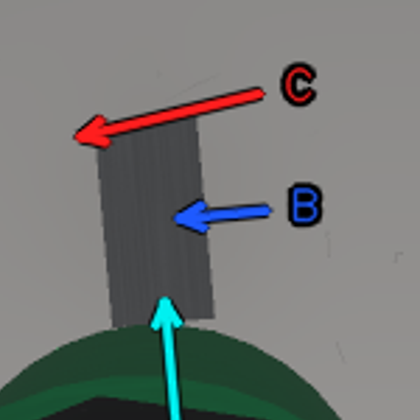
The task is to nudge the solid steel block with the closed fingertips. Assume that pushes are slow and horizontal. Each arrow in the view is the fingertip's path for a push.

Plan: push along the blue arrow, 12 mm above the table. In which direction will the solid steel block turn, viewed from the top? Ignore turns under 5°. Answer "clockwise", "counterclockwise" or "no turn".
no turn
